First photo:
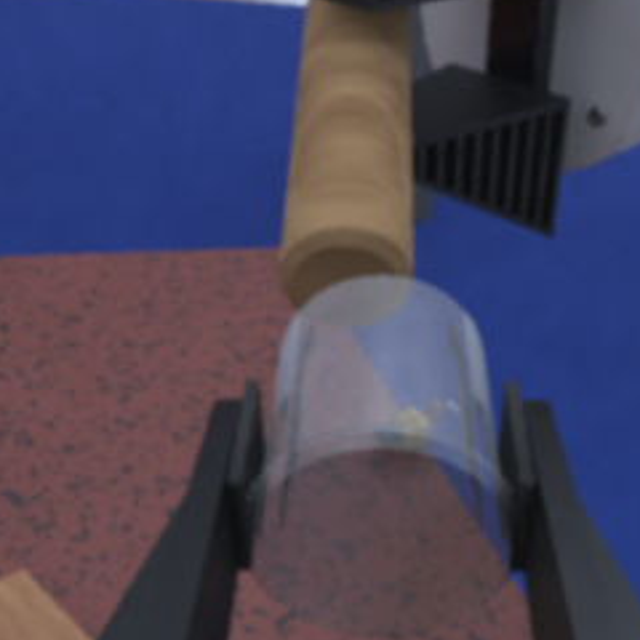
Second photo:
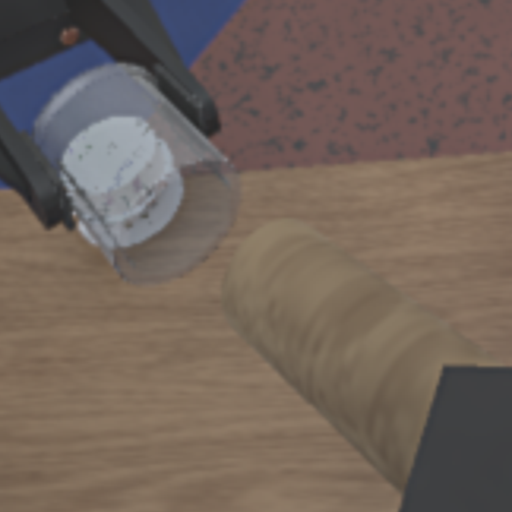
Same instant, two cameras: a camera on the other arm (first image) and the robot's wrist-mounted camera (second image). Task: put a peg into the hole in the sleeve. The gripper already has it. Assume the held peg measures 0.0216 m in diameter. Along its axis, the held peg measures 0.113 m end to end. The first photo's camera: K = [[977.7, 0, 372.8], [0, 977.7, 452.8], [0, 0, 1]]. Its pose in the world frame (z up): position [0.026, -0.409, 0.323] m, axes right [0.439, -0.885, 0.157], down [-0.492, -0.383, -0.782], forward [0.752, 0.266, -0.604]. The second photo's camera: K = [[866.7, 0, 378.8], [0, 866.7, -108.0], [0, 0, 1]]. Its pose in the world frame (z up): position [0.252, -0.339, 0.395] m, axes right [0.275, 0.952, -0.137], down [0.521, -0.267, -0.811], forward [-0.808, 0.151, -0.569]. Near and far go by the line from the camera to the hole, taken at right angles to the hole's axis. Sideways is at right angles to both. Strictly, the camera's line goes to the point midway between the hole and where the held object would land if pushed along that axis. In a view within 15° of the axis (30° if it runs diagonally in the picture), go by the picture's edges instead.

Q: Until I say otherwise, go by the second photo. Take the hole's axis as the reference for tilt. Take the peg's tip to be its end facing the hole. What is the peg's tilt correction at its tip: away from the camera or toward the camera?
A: The tip needs 14° toward the camera.
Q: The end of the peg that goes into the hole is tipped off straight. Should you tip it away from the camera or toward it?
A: toward
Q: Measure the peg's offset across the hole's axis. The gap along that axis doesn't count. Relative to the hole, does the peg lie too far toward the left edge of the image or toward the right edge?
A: It lies too far toward the right edge.
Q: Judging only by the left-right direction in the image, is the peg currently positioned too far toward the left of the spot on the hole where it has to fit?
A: No
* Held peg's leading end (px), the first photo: (345,288)
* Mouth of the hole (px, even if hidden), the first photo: (381,364)
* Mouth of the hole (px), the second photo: (181,223)
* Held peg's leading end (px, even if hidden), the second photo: (267,271)
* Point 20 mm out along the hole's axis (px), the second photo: (237,288)
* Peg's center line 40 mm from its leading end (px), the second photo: (408,390)
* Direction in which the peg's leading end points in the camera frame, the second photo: [-0.63, -0.11, 0.77]
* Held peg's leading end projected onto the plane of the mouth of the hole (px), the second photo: (207,205)
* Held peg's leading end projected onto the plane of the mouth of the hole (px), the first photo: (340,361)
